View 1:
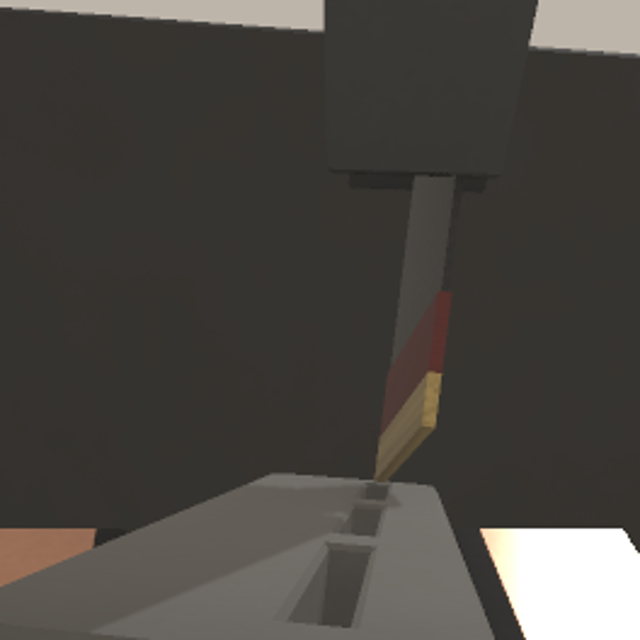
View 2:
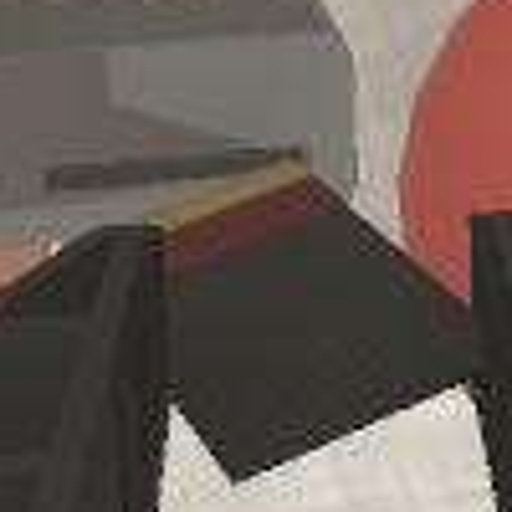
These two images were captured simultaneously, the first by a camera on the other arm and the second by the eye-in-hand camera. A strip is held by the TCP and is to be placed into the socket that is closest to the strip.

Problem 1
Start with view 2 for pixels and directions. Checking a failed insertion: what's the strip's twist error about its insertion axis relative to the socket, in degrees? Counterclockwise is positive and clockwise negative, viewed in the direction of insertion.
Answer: 10°
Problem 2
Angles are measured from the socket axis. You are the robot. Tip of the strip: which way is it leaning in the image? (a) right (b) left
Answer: b
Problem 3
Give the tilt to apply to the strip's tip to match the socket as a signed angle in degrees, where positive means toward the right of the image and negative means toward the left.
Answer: +16°
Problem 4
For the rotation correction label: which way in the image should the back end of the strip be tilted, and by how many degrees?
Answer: Left, 16°
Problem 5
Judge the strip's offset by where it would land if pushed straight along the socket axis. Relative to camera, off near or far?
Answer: Far
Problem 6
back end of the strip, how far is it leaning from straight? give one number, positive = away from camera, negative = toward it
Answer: +3°
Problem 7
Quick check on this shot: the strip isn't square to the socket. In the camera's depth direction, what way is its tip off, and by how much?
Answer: Toward the camera, 3°
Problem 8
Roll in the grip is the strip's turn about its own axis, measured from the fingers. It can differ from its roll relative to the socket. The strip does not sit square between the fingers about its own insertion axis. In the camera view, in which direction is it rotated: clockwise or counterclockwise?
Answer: Counterclockwise
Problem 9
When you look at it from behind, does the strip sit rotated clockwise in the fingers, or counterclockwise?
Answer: counterclockwise
